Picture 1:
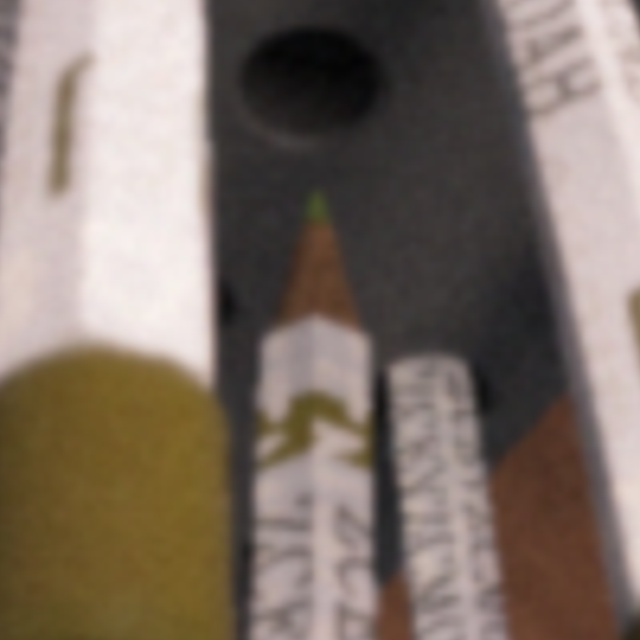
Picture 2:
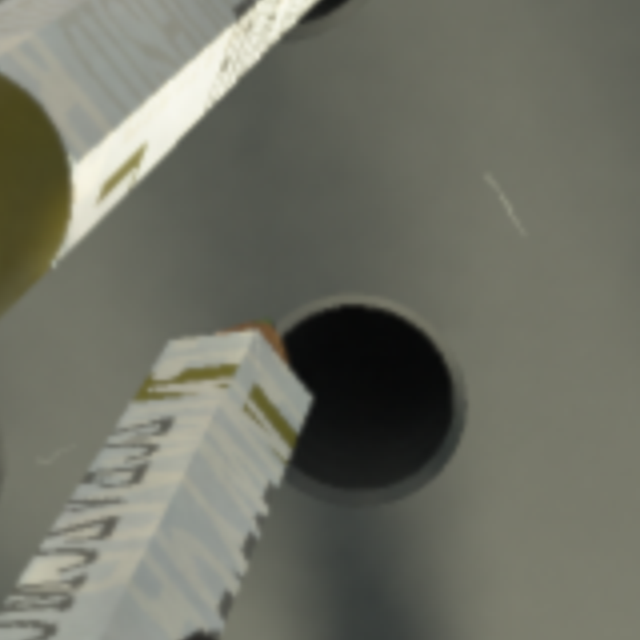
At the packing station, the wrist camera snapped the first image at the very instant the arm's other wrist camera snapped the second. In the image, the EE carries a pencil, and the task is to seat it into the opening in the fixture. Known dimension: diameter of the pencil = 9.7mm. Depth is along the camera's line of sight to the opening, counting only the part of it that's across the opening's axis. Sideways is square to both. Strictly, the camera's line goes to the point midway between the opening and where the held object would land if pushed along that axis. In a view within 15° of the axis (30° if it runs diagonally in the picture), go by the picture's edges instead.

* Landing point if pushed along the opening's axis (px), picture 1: [312, 158]
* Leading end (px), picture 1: [316, 195]
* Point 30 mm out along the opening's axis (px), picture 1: [334, 310]

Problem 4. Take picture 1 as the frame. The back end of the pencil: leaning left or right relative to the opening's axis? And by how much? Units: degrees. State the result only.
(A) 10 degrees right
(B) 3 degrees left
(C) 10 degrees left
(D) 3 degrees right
B

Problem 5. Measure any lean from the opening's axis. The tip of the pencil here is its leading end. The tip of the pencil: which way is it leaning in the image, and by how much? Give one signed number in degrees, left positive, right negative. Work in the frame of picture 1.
-3°

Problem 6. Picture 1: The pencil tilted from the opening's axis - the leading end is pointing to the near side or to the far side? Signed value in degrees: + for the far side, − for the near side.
1
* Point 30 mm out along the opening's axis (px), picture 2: [285, 545]
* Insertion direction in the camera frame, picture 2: [0.30, -0.29, 0.91]
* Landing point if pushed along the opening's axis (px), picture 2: [279, 304]
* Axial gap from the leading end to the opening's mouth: 0.006 m
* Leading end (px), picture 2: [265, 325]
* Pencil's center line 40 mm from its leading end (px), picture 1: [314, 528]
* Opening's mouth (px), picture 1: [311, 89]

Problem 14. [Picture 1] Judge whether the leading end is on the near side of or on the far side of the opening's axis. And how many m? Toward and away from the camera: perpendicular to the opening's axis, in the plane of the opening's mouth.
Far side, 0.008 m

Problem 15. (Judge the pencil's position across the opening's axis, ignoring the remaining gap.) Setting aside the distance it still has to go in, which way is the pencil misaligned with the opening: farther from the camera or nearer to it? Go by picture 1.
Farther
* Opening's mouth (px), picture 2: [354, 401]

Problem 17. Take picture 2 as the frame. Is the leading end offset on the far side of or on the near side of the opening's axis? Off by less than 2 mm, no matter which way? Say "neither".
Near side

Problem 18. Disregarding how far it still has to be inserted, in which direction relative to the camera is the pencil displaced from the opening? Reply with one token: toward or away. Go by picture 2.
toward

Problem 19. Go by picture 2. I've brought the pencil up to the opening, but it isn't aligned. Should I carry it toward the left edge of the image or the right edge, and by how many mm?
The right edge, 7 mm

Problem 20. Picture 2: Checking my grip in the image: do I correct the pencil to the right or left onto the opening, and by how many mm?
Right, 7 mm
